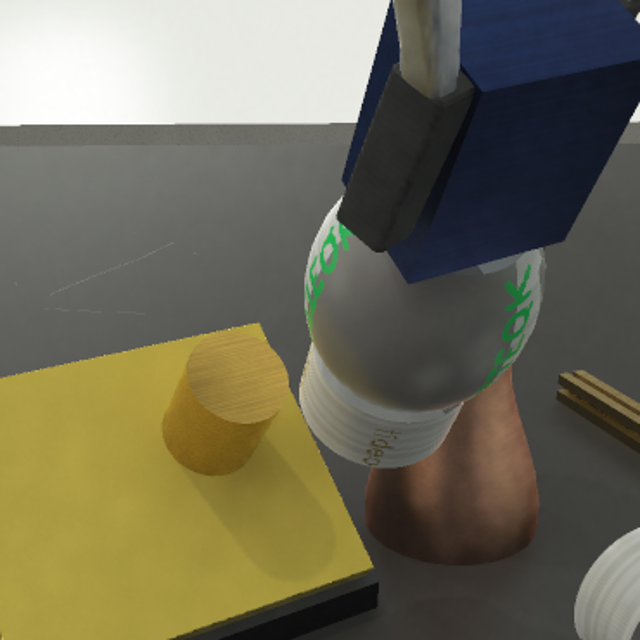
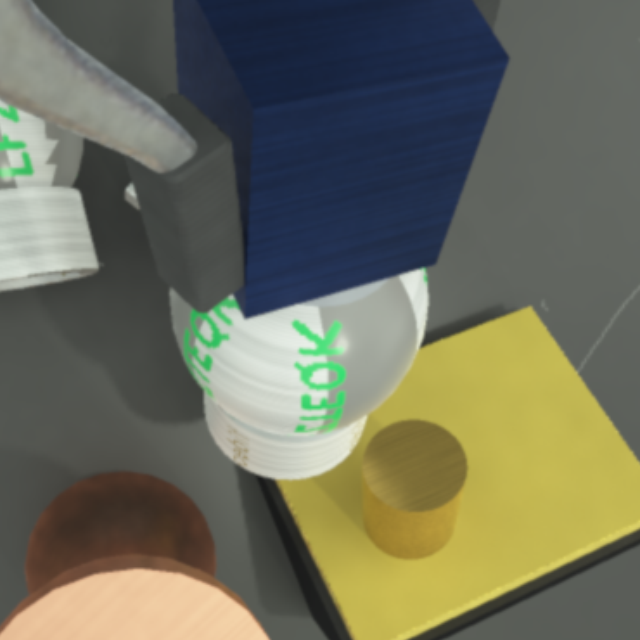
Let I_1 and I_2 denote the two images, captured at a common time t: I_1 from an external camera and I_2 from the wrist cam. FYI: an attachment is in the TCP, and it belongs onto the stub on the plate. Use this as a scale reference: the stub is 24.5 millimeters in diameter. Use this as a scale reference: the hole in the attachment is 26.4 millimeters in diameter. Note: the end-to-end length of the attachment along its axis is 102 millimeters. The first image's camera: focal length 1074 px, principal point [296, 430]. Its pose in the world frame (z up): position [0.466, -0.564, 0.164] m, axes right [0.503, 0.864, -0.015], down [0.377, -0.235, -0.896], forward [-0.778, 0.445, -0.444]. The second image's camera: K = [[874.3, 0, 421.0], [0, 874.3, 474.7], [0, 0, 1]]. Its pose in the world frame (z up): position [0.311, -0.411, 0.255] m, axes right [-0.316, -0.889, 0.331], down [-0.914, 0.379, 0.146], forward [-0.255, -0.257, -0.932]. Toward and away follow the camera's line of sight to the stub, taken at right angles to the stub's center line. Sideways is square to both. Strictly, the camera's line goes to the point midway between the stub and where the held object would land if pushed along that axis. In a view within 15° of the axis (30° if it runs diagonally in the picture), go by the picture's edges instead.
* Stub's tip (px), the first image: [238, 376]
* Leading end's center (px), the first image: [375, 401]
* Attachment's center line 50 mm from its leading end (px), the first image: [436, 252]
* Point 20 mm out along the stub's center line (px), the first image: [262, 330]
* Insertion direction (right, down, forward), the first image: [-0.31, 0.46, 0.84]
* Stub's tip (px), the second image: [415, 464]
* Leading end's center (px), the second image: [286, 407]
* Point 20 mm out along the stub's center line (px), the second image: [419, 419]
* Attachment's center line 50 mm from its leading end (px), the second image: [305, 270]
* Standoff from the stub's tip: 12 mm
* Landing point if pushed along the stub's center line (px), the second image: [290, 434]
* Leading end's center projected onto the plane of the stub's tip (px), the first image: [356, 426]

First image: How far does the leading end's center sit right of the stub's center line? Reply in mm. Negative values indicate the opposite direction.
29

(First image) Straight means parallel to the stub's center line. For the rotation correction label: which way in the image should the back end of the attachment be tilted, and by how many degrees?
Right, 9°

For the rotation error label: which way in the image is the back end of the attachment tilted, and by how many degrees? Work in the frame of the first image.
Left, 9°

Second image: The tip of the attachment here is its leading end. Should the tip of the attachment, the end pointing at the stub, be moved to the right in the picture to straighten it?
Yes
